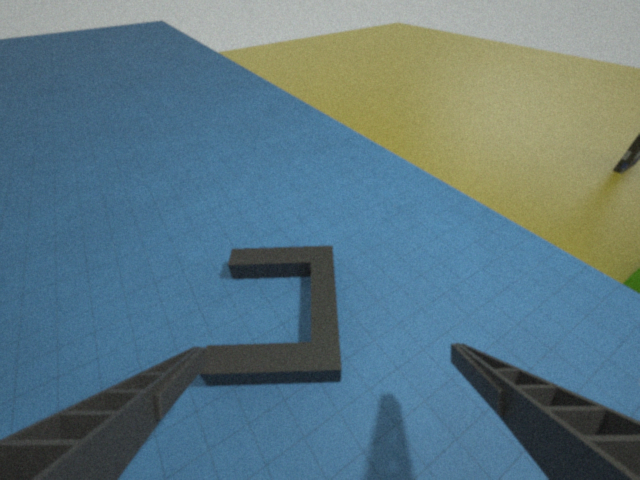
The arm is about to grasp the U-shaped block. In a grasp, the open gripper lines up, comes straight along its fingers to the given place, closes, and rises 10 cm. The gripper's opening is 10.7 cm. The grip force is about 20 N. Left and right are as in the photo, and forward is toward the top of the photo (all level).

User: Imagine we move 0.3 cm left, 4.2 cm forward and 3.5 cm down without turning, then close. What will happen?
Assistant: It's held firmly, and lifts cleanly.

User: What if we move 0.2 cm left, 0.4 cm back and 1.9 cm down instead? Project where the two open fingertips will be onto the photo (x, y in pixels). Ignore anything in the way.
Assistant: [211, 382] and [437, 379]

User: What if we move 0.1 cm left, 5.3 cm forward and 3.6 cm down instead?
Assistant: [242, 302] and [409, 299]
